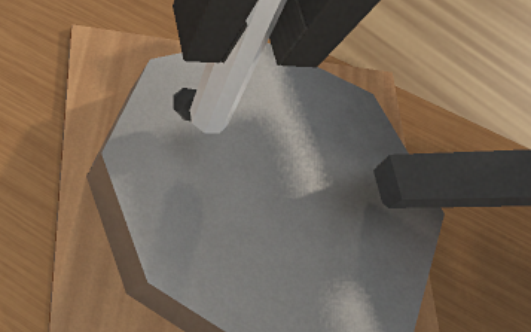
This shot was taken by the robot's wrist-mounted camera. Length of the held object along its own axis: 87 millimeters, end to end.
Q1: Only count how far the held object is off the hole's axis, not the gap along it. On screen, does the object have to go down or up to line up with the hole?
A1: Up
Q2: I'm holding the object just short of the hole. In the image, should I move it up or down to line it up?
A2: up
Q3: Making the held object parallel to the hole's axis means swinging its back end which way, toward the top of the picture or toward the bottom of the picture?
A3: down
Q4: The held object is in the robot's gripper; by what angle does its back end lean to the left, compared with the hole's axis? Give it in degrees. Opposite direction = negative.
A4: 7
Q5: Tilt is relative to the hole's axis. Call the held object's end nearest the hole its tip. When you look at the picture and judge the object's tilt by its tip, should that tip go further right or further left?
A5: The tip should go further left.
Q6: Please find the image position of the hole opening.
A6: (190, 104)
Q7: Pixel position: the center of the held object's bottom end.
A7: (208, 117)
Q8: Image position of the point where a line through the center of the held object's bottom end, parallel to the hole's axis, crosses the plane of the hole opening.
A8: (196, 130)
